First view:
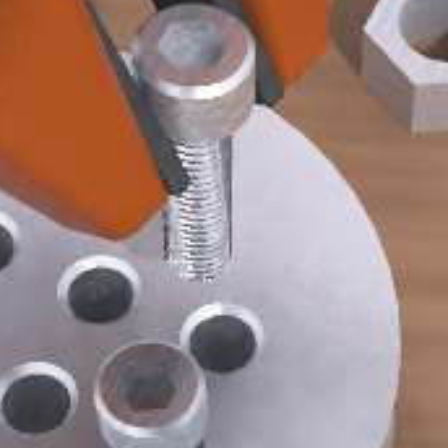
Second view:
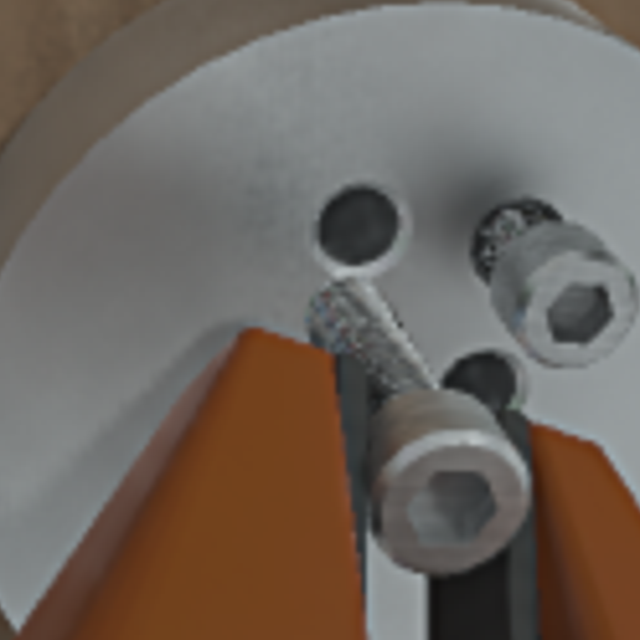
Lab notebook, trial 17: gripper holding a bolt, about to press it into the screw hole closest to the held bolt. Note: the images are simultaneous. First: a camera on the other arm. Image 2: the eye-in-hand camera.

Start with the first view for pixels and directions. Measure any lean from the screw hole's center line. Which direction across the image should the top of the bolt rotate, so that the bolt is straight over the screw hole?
Left
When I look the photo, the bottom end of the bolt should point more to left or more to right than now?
right
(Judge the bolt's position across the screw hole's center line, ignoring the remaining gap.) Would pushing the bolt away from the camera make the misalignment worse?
Yes
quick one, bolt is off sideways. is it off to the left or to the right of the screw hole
to the left
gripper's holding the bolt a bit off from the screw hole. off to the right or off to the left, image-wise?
to the left
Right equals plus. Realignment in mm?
1 mm
